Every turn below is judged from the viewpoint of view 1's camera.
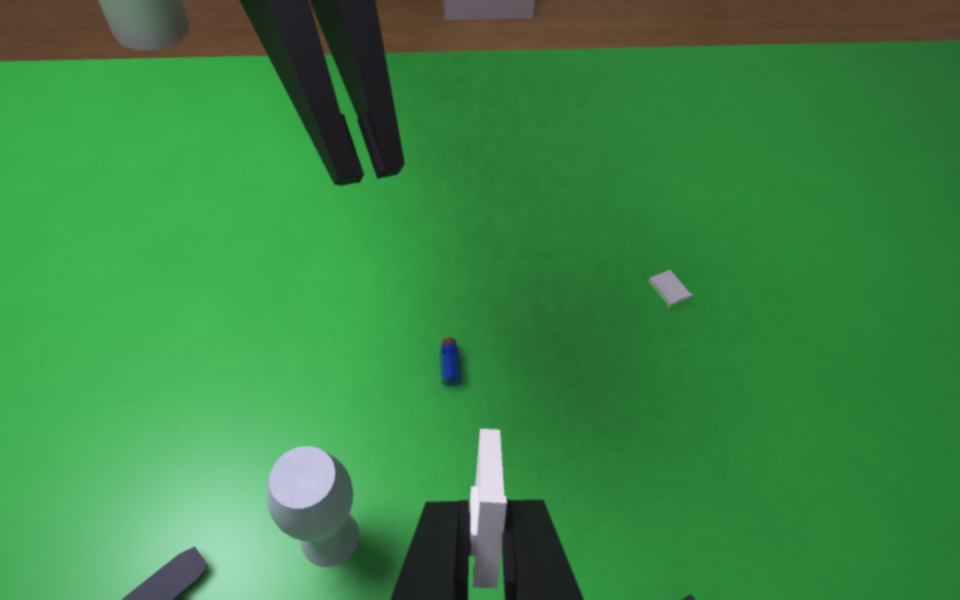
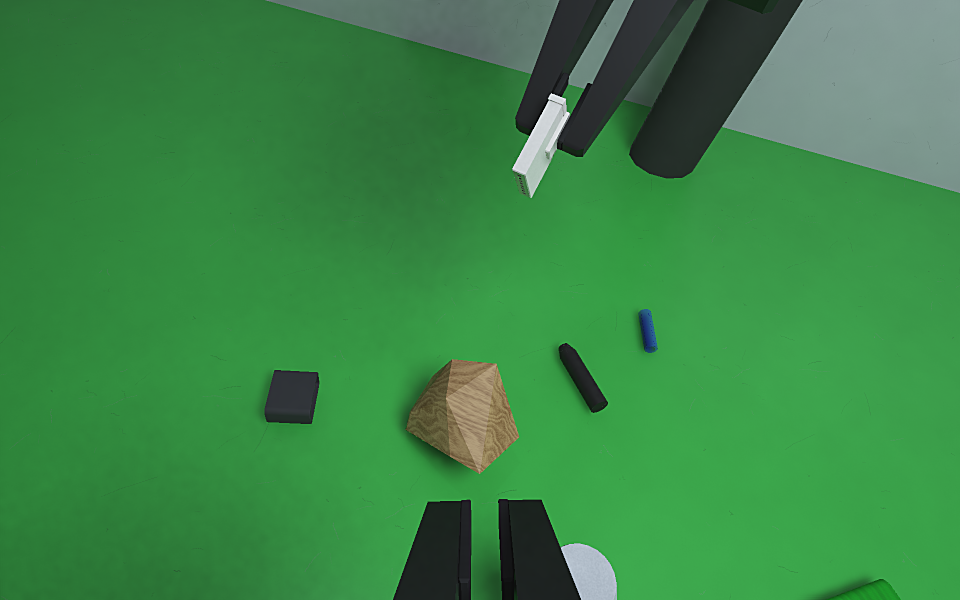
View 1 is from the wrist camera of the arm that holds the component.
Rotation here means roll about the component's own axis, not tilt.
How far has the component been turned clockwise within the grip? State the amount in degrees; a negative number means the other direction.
5.2
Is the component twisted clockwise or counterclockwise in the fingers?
Clockwise
